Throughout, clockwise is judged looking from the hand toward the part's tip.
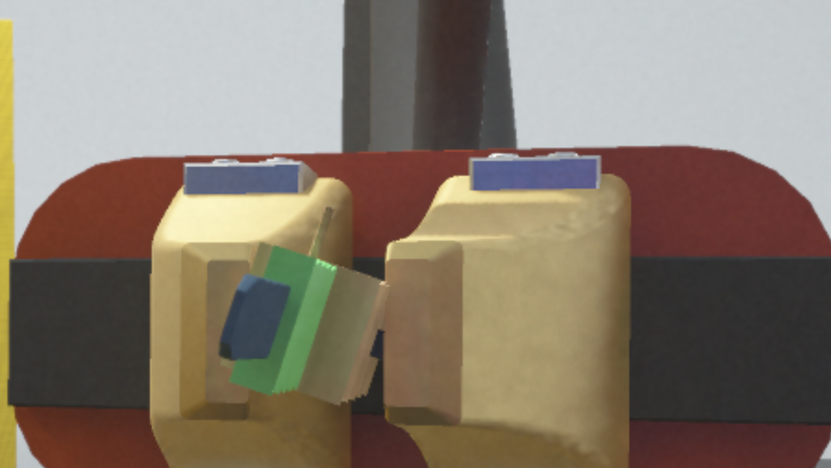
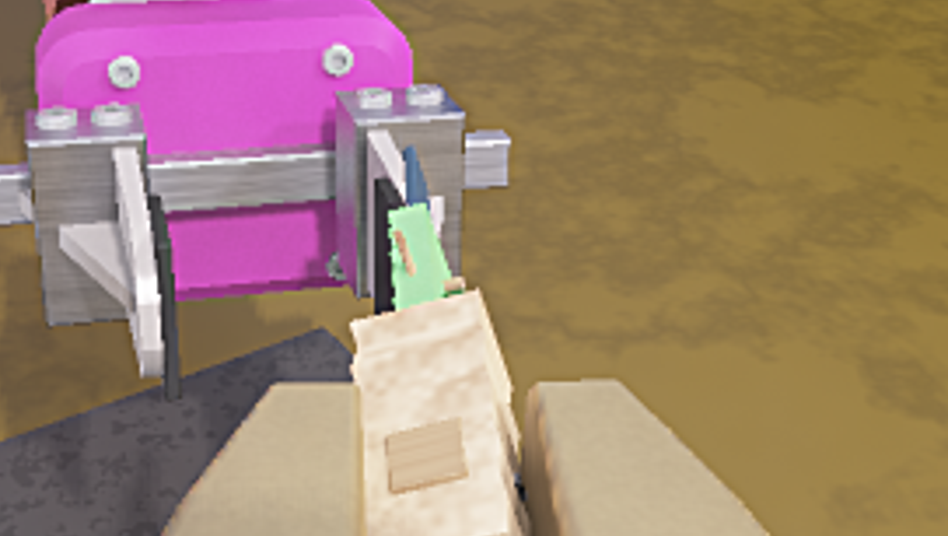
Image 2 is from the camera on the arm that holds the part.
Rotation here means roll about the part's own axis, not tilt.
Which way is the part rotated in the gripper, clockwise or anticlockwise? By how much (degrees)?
Anticlockwise, 18°

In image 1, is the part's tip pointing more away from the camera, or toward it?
Toward
